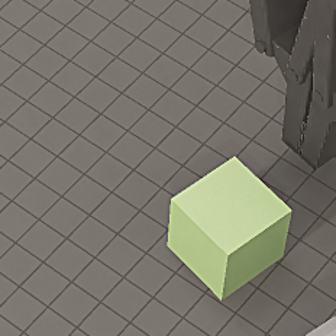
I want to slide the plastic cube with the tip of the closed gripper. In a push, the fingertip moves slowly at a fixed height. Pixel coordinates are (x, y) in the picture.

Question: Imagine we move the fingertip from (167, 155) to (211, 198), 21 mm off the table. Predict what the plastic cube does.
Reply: It slides along with almost no turn.
